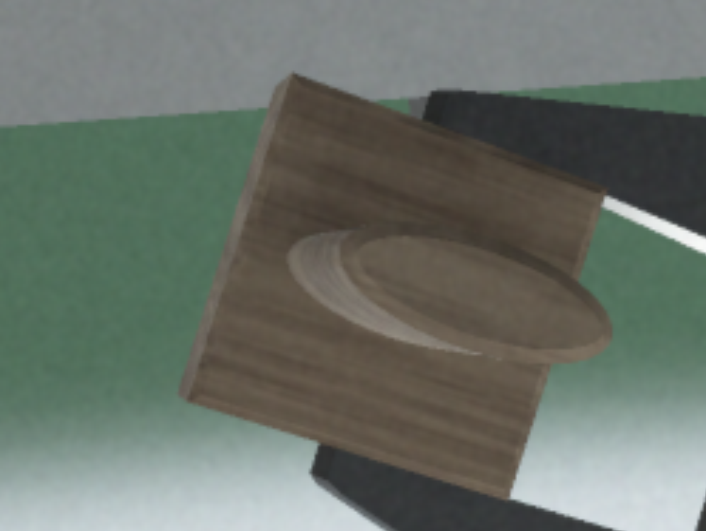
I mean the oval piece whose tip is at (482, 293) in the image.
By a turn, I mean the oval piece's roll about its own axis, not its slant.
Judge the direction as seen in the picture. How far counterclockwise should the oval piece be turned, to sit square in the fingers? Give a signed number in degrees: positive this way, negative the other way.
0
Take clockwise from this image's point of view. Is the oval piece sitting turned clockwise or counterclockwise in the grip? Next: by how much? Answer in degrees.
0 degrees
